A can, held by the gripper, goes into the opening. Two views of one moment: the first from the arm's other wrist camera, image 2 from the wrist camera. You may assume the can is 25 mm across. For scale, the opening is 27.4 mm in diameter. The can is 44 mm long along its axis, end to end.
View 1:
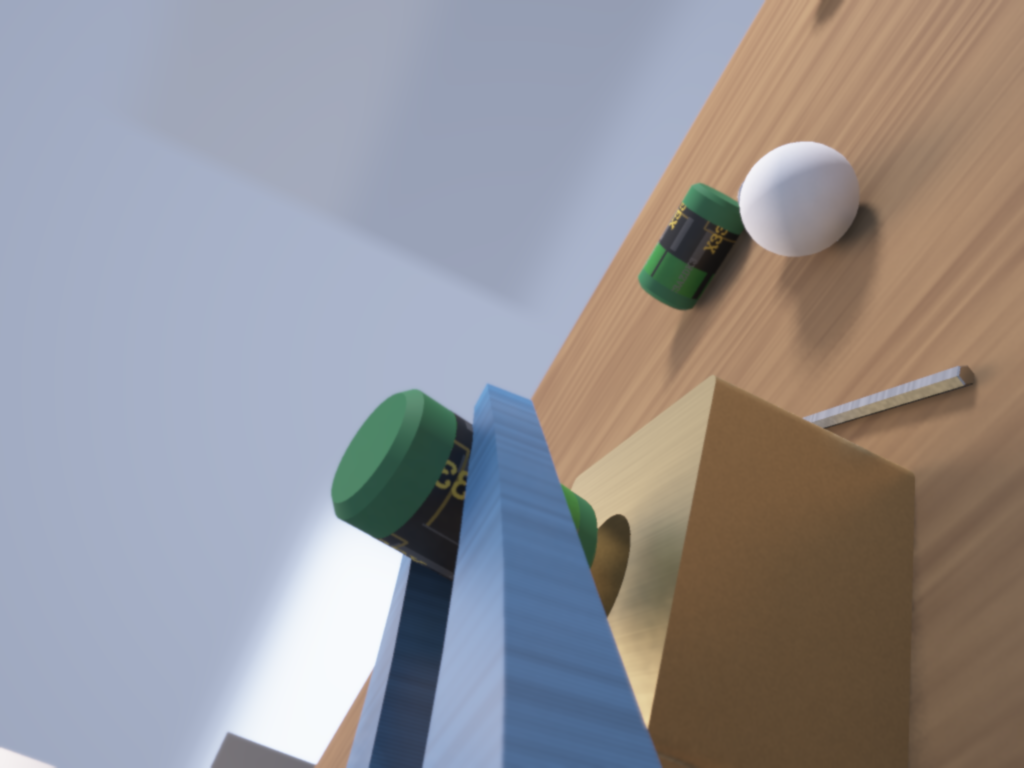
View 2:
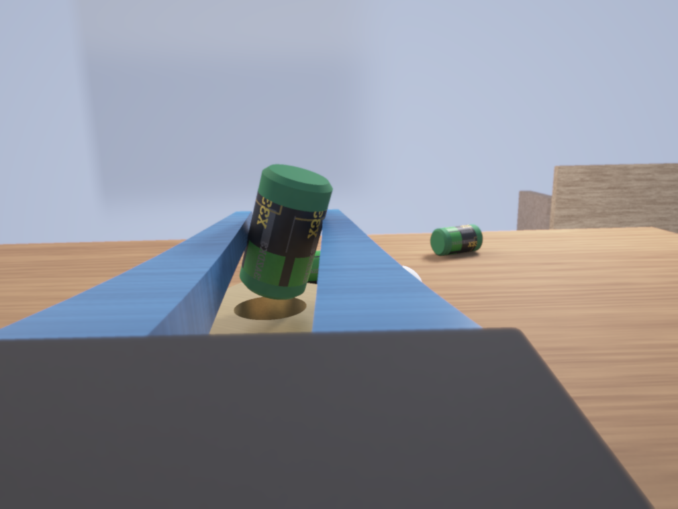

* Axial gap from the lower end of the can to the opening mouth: 8.4 mm
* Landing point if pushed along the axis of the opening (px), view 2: (272, 307)

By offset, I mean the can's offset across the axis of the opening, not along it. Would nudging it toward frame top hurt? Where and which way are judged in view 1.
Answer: Yes

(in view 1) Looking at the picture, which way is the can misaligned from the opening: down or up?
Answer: Up
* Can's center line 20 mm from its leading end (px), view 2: (283, 236)

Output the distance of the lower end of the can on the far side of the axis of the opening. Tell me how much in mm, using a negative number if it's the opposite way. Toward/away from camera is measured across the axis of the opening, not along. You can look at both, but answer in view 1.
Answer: -0.6
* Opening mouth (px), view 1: (594, 580)
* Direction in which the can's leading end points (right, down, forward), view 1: [0.75, 0.53, 0.39]
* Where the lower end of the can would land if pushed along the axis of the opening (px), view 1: (596, 577)
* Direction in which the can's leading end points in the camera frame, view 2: [-0.27, 0.90, 0.35]

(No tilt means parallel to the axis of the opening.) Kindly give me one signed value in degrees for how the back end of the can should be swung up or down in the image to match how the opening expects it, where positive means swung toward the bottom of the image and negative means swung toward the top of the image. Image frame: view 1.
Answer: +6.4°

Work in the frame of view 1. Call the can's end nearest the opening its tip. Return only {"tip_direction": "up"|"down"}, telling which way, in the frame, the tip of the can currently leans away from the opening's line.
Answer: {"tip_direction": "down"}
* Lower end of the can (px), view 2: (271, 285)

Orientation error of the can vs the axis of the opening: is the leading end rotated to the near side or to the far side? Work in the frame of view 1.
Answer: Far side
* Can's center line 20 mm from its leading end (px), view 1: (476, 511)
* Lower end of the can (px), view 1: (557, 560)
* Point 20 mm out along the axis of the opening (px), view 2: (267, 255)
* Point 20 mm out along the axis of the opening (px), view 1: (500, 540)
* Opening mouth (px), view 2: (270, 307)
